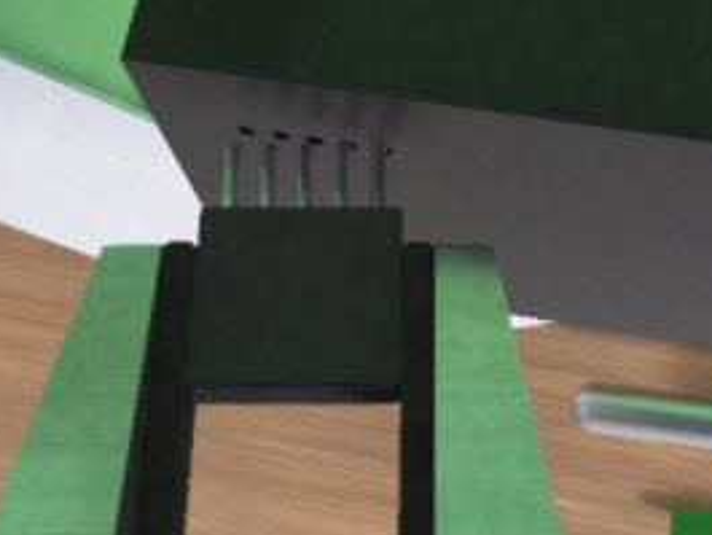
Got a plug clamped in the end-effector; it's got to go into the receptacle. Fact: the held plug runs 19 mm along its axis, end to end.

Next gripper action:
Swing the plug's rear end 9° left and 9° farther from the camera, pivoting on its leading end. Twist it 4° counterclockwise, as seen from its rear end. Shift the plug 2 mm farther from the camera. Then slide it straight in.
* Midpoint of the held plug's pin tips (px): (307, 145)
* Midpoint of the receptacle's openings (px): (313, 140)
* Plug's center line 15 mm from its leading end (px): (296, 345)
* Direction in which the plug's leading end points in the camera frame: [-0.01, -0.84, 0.54]
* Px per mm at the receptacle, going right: 13.9
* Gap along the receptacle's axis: 1 mm
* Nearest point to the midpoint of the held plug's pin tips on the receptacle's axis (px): (310, 155)
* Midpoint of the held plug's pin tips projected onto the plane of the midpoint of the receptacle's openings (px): (310, 130)
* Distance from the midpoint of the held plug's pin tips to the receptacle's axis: 2 mm
